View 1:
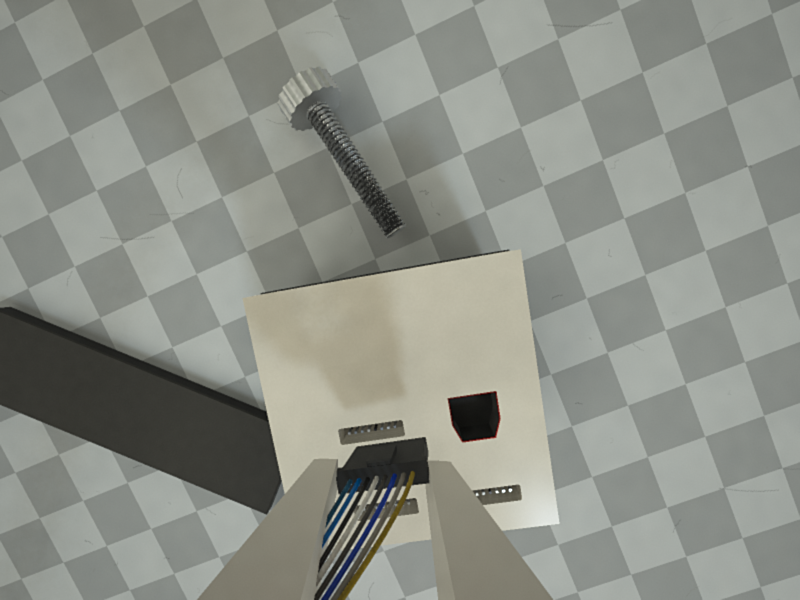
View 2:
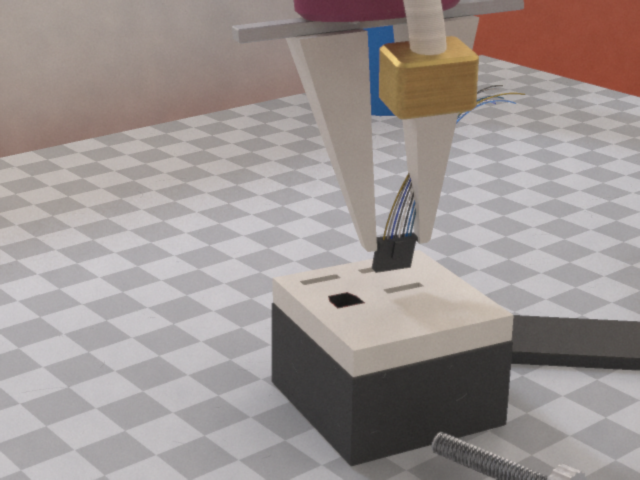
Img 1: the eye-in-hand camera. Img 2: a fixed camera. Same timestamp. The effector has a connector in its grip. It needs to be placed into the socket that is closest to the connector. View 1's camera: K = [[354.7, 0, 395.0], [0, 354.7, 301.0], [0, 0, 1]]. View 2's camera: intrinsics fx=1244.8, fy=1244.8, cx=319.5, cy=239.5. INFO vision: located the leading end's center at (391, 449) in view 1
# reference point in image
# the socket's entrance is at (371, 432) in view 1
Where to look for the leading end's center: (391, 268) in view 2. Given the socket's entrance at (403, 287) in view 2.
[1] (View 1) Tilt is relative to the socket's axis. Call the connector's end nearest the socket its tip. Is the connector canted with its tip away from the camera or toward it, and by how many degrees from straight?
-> Tip away from the camera, 7°
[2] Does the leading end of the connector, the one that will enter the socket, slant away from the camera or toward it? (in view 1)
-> away
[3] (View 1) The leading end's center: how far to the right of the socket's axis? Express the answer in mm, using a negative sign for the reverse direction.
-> 6.5
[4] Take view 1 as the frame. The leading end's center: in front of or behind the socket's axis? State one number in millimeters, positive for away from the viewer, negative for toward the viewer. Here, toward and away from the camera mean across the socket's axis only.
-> -2.0
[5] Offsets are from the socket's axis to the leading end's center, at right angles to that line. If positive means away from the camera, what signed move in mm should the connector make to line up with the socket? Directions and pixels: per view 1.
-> +2.0 mm
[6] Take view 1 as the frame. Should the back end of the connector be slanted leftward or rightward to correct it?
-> It should be slanted rightward.
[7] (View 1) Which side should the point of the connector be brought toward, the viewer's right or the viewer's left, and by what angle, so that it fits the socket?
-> The viewer's left, 6°
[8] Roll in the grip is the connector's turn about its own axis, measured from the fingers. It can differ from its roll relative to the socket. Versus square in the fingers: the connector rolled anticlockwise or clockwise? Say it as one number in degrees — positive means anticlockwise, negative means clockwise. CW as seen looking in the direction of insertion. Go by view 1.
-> 12
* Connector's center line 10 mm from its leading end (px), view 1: (385, 465)
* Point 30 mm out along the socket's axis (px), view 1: (354, 498)
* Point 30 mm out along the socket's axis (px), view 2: (406, 227)
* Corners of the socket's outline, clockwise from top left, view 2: (382, 289), (418, 282), (424, 286), (387, 293)
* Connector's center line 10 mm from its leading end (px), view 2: (394, 249)
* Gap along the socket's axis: 11.1 mm
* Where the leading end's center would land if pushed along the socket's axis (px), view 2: (390, 290)
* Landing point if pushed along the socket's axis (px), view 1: (394, 430)
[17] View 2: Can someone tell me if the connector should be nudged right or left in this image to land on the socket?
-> It should be nudged right.
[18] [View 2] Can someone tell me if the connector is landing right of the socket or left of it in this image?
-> It's landing left of it.
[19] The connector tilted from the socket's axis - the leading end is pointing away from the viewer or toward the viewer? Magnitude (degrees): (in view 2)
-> 6 deg away
